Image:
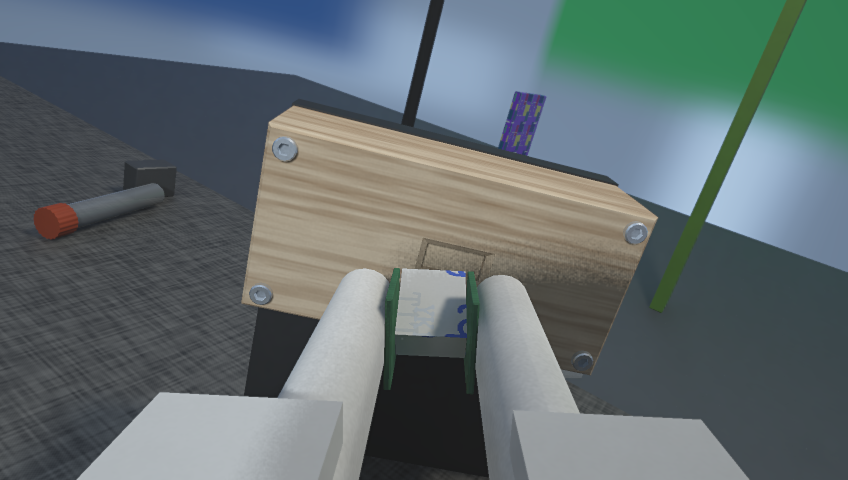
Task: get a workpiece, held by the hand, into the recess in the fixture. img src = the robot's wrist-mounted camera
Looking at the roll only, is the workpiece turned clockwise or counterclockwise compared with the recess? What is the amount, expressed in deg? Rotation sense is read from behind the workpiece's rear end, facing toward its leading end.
12.8 deg counterclockwise

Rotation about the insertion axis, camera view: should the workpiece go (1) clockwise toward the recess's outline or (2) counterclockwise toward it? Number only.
1

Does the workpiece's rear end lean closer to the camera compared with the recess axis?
No

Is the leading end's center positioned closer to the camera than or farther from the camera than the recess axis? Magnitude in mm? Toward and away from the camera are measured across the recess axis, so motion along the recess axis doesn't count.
3.1 mm closer

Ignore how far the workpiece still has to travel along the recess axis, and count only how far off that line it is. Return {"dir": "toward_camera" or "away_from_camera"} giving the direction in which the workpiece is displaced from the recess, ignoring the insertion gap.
{"dir": "toward_camera"}

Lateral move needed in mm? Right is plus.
6.2 mm

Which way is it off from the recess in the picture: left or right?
Left

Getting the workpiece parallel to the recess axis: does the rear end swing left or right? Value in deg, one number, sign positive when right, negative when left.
6.4

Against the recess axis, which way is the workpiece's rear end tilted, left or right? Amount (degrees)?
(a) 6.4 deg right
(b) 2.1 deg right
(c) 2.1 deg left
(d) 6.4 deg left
d

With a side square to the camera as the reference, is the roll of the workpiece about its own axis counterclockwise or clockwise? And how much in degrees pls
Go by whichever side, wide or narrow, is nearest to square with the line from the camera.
0.0 deg

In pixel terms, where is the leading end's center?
(433, 279)

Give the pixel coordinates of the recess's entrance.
(453, 264)

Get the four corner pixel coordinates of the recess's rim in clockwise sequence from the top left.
(427, 245), (487, 258), (479, 284), (420, 271)

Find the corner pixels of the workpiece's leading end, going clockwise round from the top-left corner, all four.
(402, 268), (465, 271), (463, 291), (402, 288)

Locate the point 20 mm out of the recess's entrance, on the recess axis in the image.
(459, 296)

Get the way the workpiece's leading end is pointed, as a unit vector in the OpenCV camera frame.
[0.04, -0.62, 0.79]

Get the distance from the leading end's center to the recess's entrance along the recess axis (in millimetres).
14.5

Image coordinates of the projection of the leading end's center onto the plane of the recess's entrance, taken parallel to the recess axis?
(431, 258)

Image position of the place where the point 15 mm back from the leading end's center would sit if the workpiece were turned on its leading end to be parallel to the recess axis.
(436, 306)
